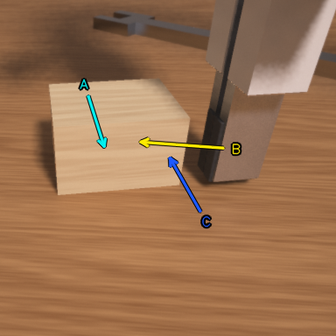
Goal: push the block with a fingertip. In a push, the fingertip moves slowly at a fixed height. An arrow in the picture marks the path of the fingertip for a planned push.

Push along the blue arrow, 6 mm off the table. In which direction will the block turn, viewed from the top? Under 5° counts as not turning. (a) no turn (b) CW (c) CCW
c

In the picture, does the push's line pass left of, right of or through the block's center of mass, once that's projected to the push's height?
Right of it

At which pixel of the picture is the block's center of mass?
(111, 132)

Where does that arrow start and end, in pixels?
From (200, 211) to (170, 158)
